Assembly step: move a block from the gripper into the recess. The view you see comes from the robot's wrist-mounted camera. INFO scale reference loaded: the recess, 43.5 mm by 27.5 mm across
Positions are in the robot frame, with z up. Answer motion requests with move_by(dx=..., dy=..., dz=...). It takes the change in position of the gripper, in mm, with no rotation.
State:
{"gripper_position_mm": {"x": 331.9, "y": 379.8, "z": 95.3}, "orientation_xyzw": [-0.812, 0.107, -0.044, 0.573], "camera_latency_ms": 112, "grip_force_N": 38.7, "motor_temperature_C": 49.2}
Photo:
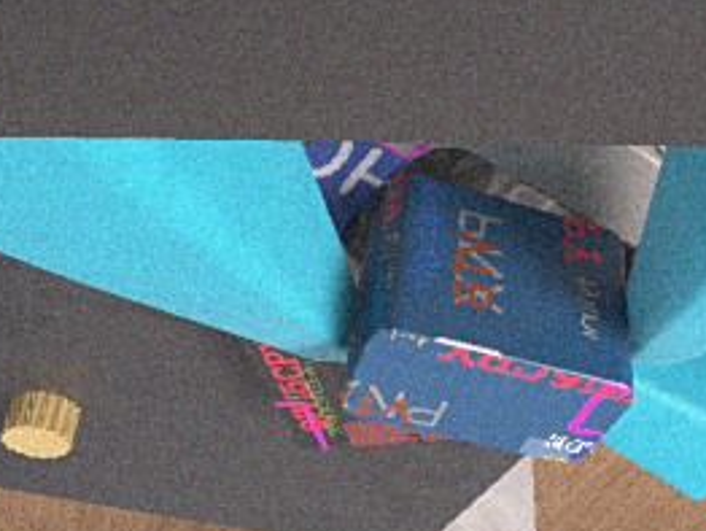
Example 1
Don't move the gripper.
move_by(dx=0.0, dy=0.0, dz=0.0)
